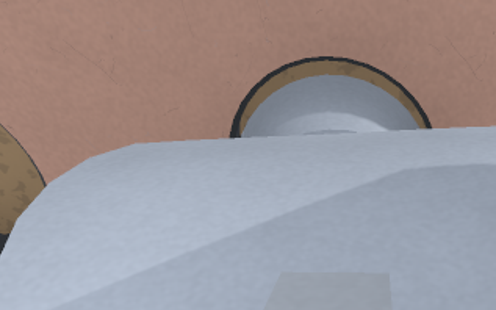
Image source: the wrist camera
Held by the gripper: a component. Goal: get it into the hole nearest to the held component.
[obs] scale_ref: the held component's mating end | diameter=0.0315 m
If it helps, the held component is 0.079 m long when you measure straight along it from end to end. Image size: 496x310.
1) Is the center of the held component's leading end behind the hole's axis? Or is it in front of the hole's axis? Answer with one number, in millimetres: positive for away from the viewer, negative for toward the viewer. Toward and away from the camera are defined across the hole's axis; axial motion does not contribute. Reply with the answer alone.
0
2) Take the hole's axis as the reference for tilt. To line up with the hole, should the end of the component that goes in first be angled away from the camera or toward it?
toward
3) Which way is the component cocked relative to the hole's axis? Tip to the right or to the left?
Left
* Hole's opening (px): (335,171)
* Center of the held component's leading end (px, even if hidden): (334,175)
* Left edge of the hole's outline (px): (235,160)
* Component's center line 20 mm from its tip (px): (338,249)
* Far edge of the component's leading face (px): (330,253)
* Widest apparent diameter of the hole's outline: 202 px
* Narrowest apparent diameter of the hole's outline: 185 px
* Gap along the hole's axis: 1 mm
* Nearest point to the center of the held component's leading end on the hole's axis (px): (335,175)
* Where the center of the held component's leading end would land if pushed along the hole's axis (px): (335,171)
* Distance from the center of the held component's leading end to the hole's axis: 0 mm
